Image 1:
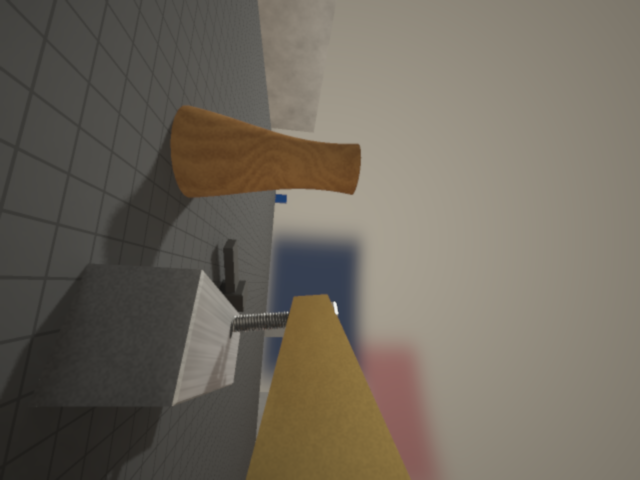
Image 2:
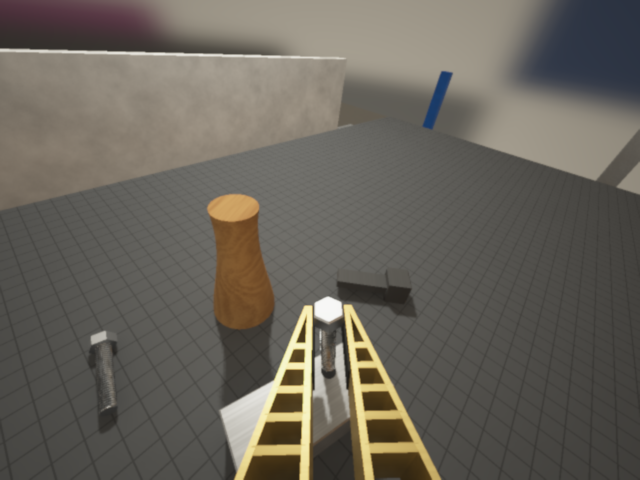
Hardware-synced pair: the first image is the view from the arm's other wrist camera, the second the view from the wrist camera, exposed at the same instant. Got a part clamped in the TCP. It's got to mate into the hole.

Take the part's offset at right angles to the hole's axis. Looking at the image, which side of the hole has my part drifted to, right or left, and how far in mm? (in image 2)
Left, 1 mm
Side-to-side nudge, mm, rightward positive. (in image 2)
1 mm
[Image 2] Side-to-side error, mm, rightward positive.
-1 mm
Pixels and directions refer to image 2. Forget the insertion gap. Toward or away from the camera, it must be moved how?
Toward the camera
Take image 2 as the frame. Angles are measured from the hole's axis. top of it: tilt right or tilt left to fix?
right
